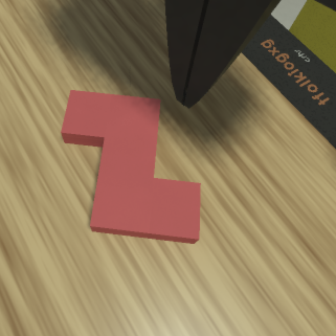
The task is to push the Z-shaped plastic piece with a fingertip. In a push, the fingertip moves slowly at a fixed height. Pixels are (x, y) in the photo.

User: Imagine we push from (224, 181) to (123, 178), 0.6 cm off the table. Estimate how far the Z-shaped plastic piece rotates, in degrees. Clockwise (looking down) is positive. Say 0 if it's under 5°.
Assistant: 23
